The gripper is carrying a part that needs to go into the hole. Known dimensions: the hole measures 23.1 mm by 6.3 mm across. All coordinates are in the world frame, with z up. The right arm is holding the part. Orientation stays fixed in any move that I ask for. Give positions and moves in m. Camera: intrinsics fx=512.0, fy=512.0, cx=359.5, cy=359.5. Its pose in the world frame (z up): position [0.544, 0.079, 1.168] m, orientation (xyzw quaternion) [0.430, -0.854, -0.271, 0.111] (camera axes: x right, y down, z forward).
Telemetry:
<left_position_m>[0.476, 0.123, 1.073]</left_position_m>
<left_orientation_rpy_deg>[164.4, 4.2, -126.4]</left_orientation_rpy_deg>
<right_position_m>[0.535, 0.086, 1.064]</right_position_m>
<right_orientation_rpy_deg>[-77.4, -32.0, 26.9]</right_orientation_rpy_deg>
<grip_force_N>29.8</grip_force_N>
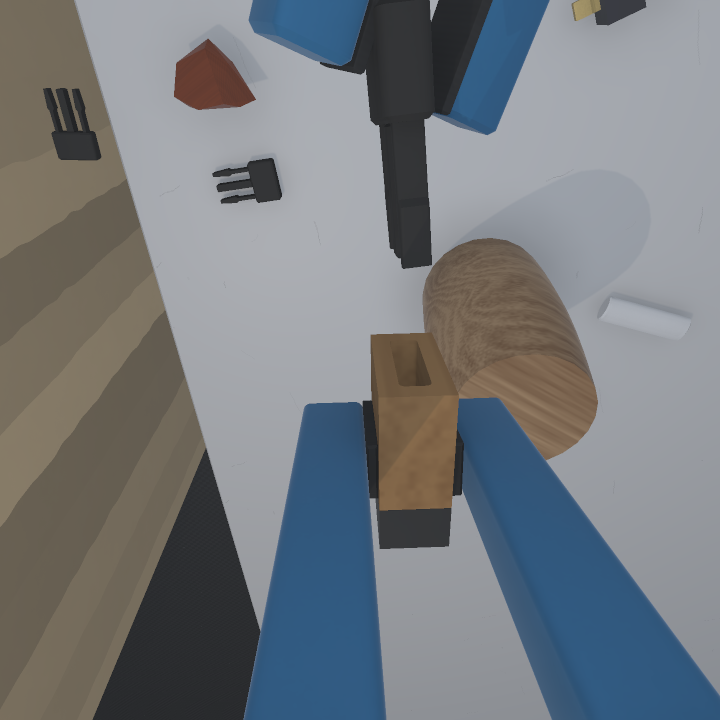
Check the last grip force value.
29.8 N

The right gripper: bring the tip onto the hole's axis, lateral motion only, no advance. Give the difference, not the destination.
[0.001, -0.001, 0.006]
